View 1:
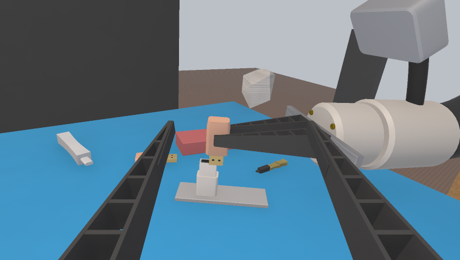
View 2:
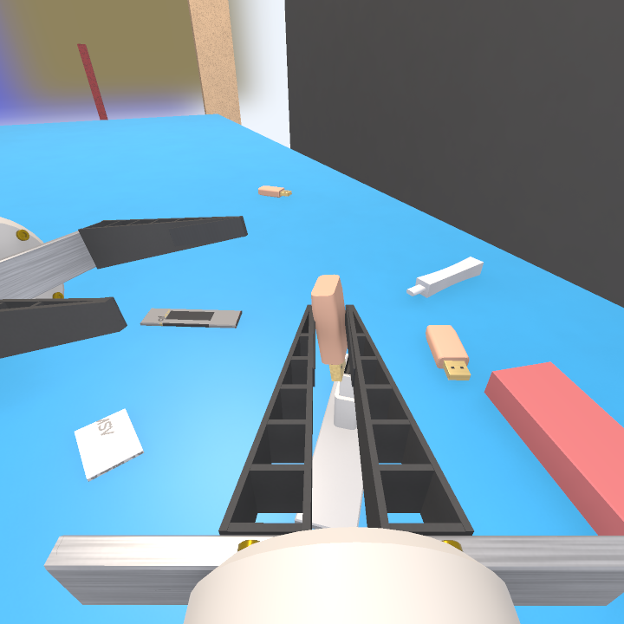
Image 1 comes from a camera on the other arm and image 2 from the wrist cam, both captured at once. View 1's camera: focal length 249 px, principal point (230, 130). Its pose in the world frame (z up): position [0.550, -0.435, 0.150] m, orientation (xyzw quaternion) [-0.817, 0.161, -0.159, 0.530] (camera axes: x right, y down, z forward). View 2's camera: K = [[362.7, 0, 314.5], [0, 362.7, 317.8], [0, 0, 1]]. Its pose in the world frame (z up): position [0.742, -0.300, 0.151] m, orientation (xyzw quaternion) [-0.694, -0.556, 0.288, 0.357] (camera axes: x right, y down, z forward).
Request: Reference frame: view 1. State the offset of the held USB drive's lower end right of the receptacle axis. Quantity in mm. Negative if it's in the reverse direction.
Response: +6.6
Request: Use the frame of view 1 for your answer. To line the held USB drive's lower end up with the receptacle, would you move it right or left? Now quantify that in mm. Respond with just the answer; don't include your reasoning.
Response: 6.6 mm left
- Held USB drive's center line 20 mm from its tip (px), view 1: (217, 145)
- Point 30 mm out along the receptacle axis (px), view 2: (355, 311)
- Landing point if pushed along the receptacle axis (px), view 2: (338, 373)
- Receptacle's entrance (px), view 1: (208, 161)
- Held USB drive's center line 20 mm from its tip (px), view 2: (333, 336)
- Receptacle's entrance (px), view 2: (351, 365)
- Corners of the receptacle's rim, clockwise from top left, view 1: (201, 159), (215, 160), (215, 163), (201, 162)
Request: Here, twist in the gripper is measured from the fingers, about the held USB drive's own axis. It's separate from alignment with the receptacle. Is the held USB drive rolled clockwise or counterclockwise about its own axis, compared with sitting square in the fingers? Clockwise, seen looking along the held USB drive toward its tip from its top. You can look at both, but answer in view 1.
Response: Clockwise
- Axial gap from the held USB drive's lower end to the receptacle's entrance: 0.8 mm
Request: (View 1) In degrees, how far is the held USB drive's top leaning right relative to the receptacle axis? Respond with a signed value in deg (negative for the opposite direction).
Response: -1
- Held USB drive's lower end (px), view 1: (215, 163)
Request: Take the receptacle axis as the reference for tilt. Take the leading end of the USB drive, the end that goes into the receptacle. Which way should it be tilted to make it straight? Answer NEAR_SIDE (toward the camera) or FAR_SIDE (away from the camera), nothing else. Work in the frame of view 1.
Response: NEAR_SIDE
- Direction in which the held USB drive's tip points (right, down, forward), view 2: [0.15, 0.83, 0.54]
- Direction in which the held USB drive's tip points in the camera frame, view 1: [-0.08, 0.85, 0.52]
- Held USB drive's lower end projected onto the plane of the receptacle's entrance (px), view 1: (215, 164)
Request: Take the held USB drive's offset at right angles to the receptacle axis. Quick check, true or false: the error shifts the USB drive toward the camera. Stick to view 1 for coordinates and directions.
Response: True
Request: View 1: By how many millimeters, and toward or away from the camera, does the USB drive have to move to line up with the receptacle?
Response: 4.7 mm away from the camera.
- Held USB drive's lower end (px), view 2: (338, 372)
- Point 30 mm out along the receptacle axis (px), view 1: (210, 130)
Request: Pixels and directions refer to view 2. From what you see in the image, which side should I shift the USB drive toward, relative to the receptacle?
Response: The right
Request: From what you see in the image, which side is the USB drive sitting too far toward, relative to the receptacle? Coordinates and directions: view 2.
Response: The left
